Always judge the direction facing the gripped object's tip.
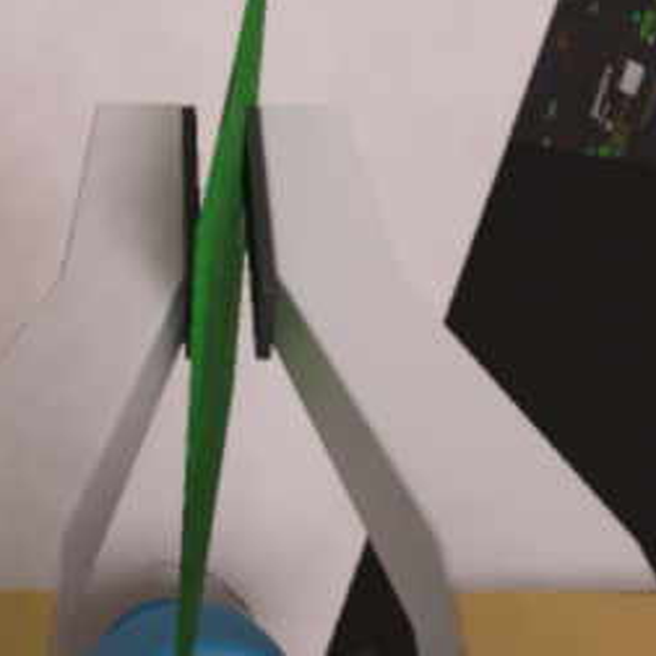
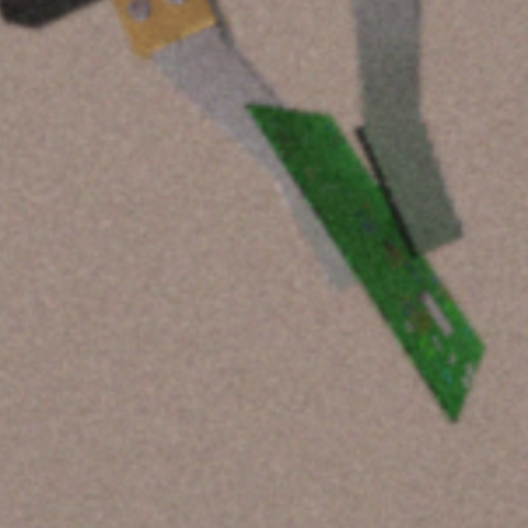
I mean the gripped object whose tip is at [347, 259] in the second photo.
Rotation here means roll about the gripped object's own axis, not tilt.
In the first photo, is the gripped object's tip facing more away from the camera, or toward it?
Away
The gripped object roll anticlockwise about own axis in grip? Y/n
Yes
